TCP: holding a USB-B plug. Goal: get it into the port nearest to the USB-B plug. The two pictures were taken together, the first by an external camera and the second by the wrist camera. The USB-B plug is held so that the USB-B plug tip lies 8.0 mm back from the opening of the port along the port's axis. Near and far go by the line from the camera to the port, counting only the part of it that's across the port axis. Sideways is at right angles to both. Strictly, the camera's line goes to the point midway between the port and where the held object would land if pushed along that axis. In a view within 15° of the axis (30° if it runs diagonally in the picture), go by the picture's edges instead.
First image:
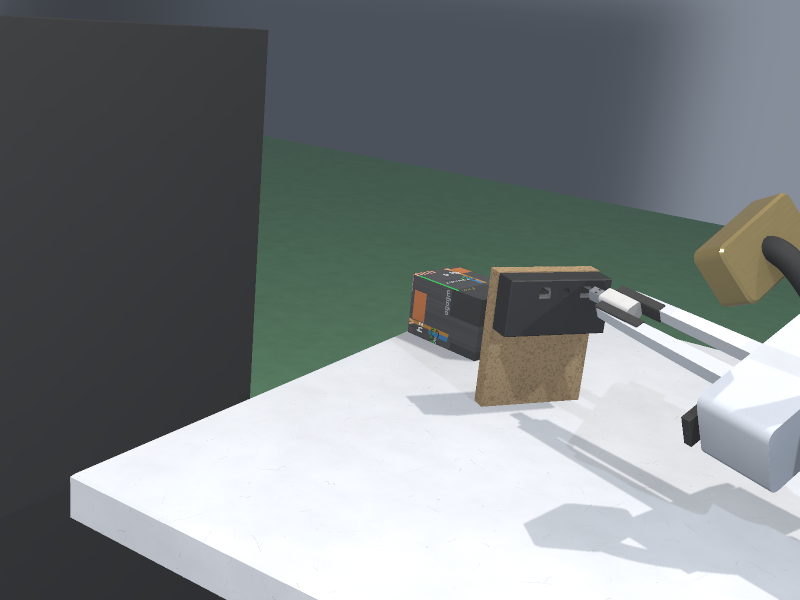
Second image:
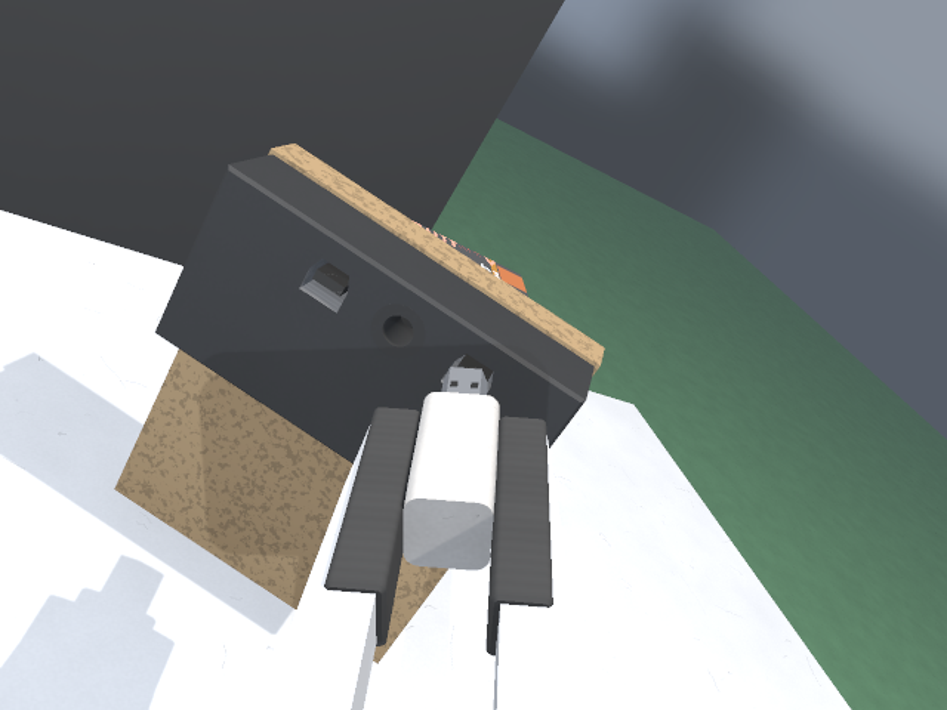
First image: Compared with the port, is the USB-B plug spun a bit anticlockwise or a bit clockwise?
anticlockwise
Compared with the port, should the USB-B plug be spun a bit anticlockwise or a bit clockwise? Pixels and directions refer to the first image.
clockwise
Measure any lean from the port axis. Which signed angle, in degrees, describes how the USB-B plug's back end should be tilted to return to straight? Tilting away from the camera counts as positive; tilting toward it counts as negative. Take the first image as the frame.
-14°
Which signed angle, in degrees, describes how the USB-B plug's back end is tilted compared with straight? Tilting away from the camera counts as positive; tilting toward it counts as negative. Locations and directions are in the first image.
+14°
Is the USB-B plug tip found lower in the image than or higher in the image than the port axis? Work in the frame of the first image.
Higher
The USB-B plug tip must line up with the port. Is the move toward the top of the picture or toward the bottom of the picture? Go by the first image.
Down
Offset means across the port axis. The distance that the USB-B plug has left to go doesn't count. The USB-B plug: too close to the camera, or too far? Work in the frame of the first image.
Too close
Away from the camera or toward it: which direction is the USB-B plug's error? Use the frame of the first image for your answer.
Toward the camera.
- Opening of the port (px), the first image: [586, 292]
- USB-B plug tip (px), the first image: [592, 292]
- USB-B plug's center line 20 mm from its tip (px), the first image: [613, 302]
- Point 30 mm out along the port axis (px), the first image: [609, 305]
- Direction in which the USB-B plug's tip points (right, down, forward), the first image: [-0.56, -0.36, 0.75]
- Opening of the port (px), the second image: [469, 378]
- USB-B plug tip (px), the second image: [465, 384]
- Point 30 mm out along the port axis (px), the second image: [424, 447]
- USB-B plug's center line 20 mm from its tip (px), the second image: [457, 452]
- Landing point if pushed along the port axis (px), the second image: [475, 369]
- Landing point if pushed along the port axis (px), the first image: [586, 288]
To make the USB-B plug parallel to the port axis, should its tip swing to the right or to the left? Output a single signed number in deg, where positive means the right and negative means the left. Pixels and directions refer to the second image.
10
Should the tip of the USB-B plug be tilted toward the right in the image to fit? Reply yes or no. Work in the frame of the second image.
yes
